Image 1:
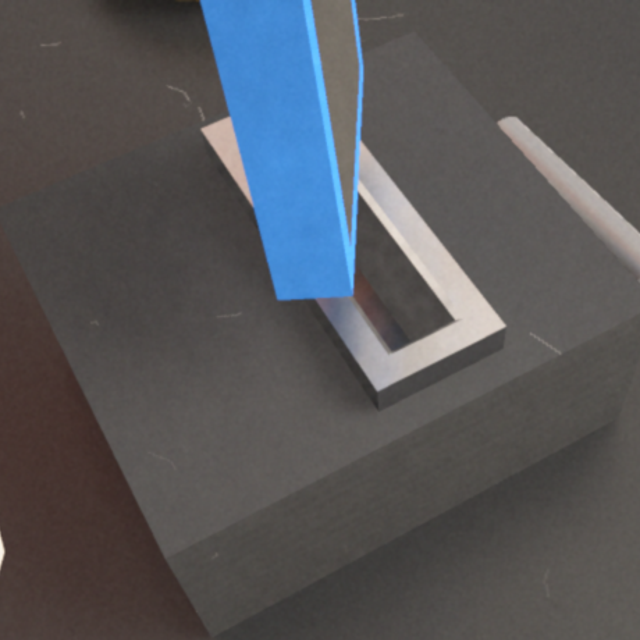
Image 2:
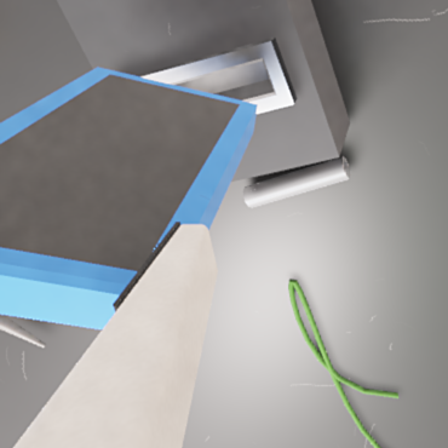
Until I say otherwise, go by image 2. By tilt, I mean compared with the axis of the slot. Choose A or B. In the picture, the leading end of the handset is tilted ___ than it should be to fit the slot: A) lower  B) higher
A

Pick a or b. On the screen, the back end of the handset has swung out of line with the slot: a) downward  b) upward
b

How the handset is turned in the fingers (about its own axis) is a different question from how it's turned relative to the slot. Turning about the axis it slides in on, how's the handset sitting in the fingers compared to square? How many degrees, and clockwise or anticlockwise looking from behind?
17 degrees clockwise

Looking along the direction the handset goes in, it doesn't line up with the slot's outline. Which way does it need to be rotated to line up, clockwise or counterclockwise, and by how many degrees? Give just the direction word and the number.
counterclockwise 30

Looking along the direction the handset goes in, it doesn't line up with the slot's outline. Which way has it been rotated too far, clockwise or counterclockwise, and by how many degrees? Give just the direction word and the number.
clockwise 30

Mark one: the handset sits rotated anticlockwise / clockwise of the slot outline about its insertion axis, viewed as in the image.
clockwise

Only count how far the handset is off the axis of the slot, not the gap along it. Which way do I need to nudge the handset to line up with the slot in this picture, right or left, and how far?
Right, 2.2 mm

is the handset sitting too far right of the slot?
no

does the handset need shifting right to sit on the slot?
yes

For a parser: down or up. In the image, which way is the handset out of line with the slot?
up

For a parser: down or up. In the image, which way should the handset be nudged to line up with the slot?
down

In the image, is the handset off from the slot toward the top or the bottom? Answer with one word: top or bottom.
top

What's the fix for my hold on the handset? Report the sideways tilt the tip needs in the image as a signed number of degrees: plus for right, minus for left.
7°

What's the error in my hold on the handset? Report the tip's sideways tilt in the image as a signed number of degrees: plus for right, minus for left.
-7°

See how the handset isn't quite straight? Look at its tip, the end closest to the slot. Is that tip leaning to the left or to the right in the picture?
Left
